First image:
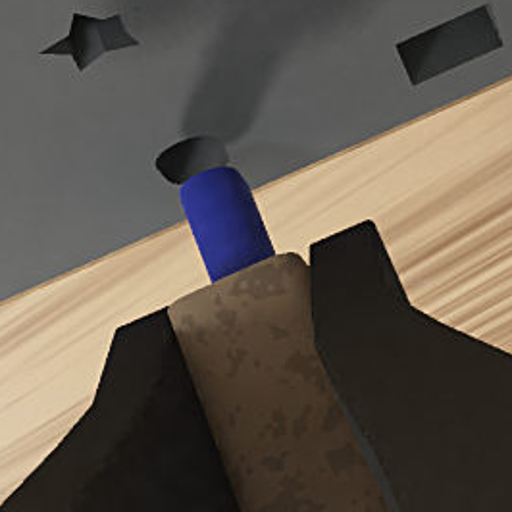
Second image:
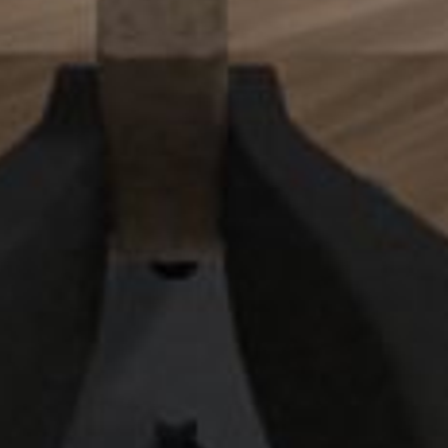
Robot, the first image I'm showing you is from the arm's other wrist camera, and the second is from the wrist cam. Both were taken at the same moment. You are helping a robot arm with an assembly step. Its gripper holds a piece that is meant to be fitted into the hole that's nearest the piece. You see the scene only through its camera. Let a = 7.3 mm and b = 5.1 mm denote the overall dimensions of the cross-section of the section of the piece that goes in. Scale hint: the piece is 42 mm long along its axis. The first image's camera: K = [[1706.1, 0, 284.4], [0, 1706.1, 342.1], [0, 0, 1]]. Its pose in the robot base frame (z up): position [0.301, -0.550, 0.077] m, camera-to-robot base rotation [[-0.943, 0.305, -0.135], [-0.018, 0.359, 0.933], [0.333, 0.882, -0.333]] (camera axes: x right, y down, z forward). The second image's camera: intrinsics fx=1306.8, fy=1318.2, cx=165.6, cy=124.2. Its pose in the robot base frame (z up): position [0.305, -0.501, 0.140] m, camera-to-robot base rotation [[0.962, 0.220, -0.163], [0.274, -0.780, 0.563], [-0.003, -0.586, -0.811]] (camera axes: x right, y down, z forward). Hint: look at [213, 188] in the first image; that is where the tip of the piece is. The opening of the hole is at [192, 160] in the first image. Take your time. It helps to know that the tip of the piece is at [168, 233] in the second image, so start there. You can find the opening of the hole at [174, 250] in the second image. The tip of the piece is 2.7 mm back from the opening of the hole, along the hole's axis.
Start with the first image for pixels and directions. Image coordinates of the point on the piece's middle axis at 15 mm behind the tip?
[279, 360]
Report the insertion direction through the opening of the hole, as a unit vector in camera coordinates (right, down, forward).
[-0.33, -0.88, 0.33]
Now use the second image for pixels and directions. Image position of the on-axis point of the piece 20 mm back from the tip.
[166, 122]
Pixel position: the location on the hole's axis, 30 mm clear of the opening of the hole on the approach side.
[175, 78]
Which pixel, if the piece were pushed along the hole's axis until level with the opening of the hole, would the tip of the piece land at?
[168, 247]
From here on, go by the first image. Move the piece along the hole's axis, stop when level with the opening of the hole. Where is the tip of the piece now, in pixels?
[201, 158]
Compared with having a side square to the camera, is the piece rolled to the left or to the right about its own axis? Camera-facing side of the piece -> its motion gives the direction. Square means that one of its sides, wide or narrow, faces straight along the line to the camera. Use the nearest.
Left
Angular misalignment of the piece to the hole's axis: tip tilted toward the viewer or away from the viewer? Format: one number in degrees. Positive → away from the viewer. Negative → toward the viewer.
0
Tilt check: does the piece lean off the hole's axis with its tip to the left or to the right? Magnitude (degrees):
Left, 1°
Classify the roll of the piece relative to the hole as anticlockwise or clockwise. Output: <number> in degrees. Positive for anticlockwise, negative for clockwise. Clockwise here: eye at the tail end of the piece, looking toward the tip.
0
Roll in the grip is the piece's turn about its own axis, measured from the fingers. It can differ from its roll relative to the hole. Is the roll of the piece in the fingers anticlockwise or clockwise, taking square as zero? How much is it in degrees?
0°
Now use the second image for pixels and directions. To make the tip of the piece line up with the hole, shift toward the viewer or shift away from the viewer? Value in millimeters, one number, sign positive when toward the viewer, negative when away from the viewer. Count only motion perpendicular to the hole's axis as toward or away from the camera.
0.4
